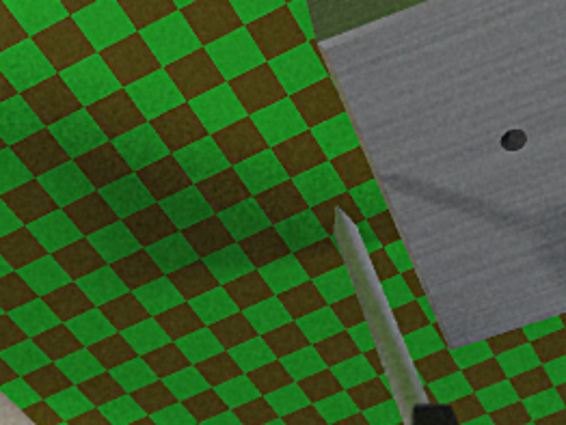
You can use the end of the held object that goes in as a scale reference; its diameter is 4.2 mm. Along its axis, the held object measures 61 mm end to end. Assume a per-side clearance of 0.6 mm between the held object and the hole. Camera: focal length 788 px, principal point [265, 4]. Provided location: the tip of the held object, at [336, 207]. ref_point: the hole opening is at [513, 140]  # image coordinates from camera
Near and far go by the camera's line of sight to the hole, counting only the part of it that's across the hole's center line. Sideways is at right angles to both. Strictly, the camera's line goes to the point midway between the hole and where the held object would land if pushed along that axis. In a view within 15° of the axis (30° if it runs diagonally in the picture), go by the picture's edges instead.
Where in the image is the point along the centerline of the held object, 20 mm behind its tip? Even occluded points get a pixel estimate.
[368, 289]

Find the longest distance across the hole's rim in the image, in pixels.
27

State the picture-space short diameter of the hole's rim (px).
21

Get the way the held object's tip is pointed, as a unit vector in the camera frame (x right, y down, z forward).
[-0.17, -0.42, 0.89]

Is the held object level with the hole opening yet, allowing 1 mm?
no

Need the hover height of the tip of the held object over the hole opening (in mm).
15.7

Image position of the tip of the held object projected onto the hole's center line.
[542, 189]

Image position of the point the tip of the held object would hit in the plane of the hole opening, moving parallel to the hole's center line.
[325, 156]

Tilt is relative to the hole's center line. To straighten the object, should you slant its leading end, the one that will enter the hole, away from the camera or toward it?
away

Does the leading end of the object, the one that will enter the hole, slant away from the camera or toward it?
toward

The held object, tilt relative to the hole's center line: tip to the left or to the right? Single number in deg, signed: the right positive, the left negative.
-6
